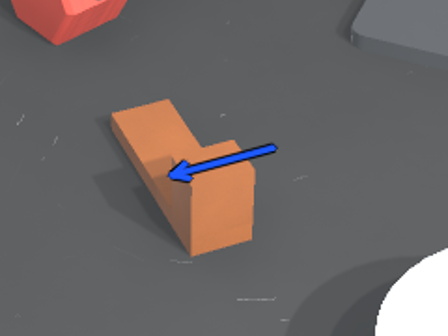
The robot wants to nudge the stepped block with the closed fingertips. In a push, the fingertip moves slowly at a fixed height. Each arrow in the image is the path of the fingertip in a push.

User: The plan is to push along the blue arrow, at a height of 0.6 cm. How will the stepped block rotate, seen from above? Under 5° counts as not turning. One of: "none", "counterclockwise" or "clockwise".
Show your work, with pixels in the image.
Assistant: The push goes from (273, 147) to (172, 174).
In the image, it goes mostly left.
The center of mass is at (192, 180). Projected to the push's height, it's at (192, 194).
The push's line passes above the center of mass.
Pushing left, above the center of mass, turns it counterclockwise.
Answer: counterclockwise
